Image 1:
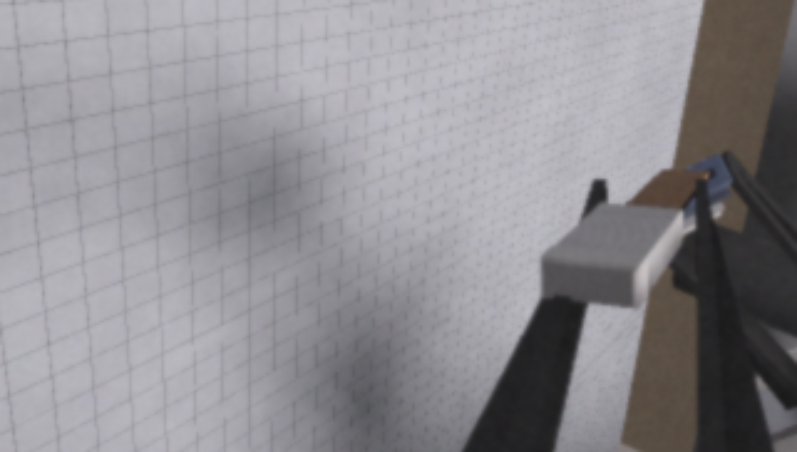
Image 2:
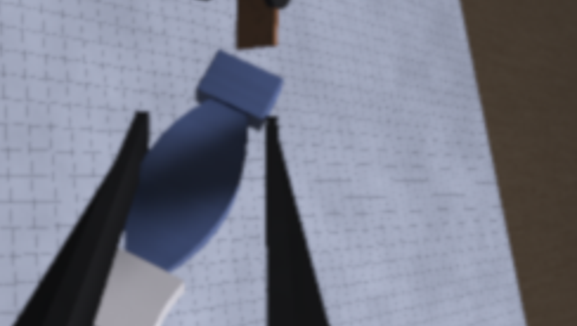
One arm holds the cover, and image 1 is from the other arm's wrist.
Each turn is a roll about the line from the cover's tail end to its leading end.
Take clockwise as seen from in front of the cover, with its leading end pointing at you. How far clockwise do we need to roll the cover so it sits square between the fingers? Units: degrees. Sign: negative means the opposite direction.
3

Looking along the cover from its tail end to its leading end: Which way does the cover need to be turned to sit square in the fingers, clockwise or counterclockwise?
Counterclockwise
